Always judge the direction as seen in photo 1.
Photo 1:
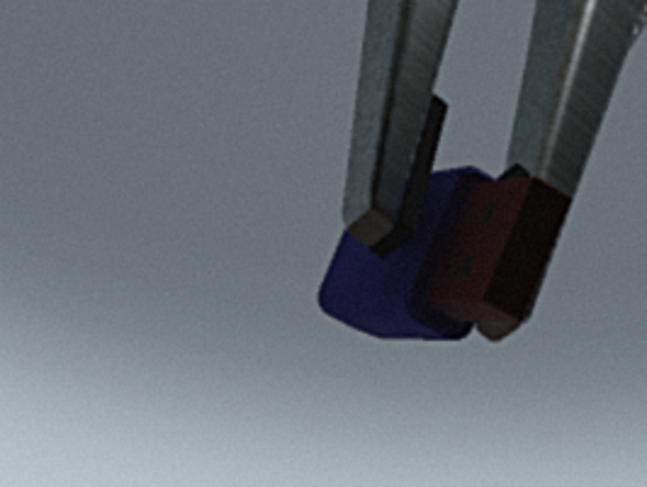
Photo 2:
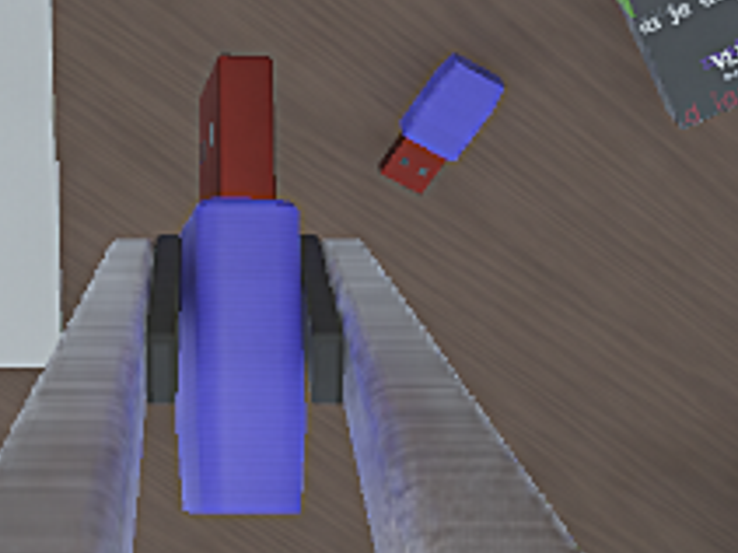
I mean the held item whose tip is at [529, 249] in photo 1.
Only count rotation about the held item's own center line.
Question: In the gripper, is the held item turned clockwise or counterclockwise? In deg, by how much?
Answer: Counterclockwise, 8 deg
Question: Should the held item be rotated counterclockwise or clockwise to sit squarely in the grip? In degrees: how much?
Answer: Clockwise, 8 deg
